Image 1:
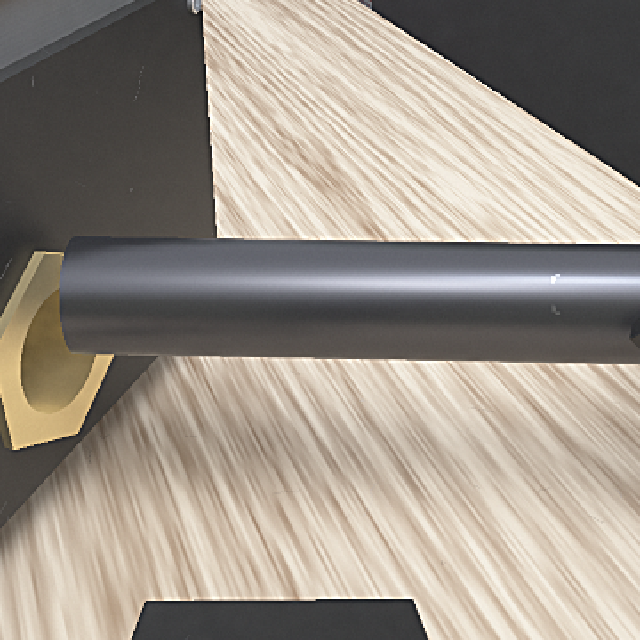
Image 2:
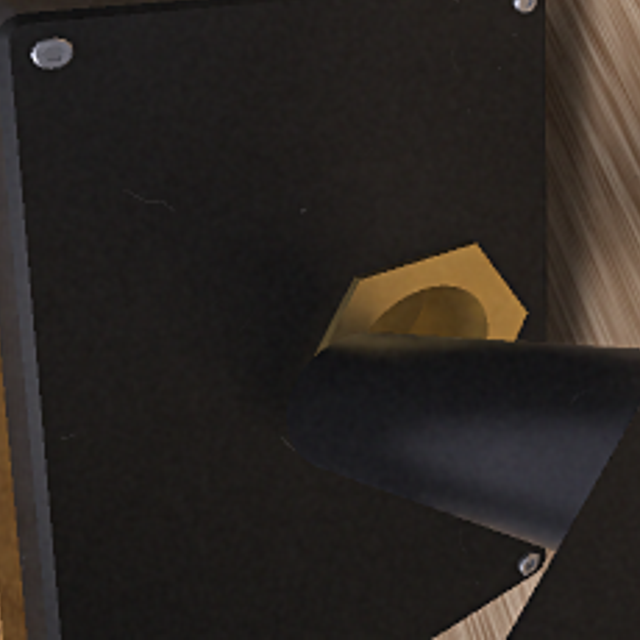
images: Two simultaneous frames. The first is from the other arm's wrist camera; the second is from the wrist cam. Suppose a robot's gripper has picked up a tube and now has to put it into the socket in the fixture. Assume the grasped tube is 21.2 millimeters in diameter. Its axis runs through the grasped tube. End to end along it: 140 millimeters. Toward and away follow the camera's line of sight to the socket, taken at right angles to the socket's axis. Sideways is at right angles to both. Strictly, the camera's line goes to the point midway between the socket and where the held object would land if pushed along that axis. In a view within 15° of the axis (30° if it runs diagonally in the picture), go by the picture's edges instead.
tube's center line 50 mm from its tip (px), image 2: (496,426)
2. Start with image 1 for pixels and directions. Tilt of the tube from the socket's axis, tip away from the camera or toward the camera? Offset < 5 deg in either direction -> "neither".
toward
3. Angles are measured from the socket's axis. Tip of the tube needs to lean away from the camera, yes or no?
Yes
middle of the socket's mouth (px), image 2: (423,354)
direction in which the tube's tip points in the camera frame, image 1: [-1.00, -0.02, 0.05]
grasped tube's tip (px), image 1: (75,295)
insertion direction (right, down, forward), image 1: [-0.92, -0.22, 0.34]
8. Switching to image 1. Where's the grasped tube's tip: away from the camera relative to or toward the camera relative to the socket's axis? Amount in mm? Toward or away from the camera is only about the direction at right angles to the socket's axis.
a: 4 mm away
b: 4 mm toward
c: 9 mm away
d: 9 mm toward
d
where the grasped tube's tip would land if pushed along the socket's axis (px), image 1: (50,289)
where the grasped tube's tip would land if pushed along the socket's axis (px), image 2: (344,385)
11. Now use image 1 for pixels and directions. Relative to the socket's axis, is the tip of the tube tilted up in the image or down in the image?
down
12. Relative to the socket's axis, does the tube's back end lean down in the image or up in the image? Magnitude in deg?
up, 13 deg
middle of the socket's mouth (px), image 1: (62,349)
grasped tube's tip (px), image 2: (357,399)
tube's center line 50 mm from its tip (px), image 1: (353,299)
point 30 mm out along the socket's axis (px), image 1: (201,386)
